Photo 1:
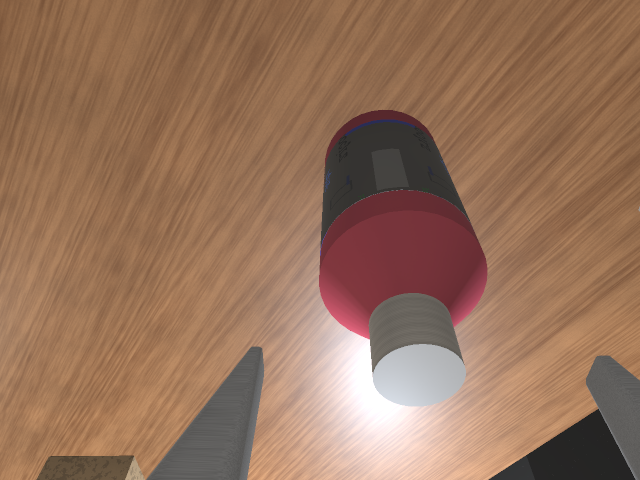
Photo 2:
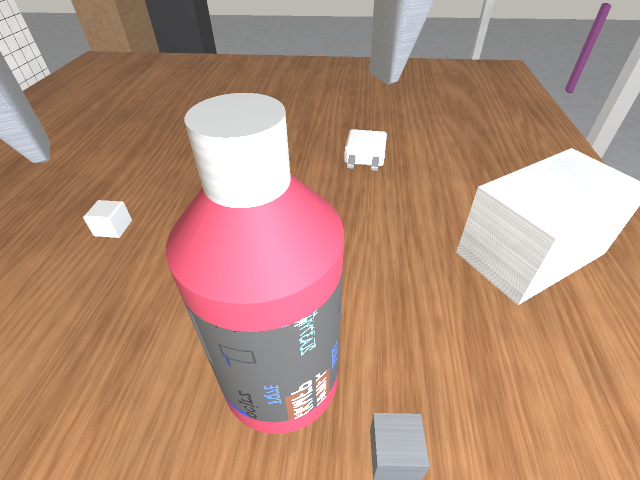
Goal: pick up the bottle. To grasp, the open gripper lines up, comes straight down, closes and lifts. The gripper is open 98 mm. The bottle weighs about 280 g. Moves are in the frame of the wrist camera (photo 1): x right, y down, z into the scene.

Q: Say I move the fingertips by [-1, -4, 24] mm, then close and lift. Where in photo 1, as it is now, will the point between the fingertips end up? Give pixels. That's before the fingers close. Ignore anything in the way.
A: [407, 333]

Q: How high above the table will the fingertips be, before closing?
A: 129 mm

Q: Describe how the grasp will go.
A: It's held firmly, and lifts cleanly.
